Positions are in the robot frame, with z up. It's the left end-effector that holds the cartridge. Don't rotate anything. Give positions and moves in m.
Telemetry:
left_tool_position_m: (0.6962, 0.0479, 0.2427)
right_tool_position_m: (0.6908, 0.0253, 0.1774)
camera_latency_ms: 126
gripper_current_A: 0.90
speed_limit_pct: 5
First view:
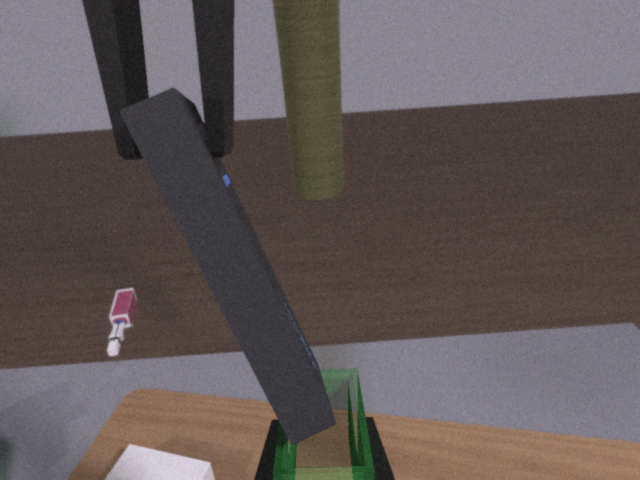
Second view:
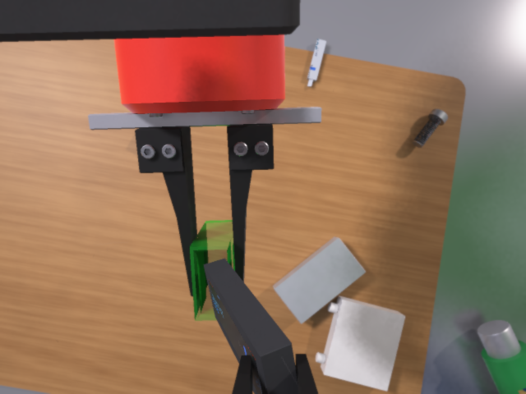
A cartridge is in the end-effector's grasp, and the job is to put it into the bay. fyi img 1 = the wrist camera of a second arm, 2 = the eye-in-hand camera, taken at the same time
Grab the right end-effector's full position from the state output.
(0.6908, 0.0253, 0.1774)
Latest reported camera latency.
126 ms
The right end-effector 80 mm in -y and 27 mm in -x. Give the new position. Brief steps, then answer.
Now at (0.6908, 0.0253, 0.1774)
Move by (-0.0270, -0.0800, 0.0000)
x: 0.6908 - 0.0270 = 0.6638
y: 0.0253 - 0.0800 = -0.0547
z: 0.1774 + 0.0000 = 0.1774
Final answer: (0.6638, -0.0547, 0.1774)
